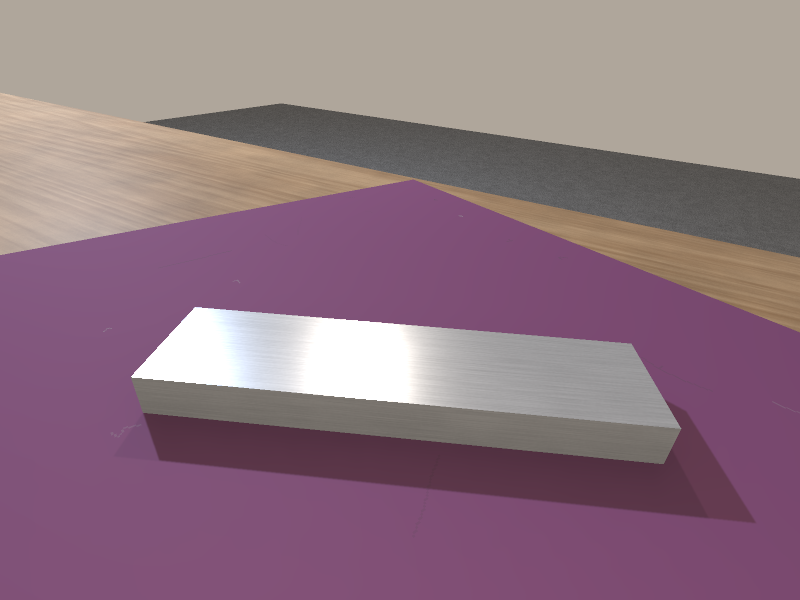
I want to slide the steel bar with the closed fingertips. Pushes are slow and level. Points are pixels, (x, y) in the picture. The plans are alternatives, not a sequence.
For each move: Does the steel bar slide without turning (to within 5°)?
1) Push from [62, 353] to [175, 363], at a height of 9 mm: Yes
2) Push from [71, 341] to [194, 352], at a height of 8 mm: Yes
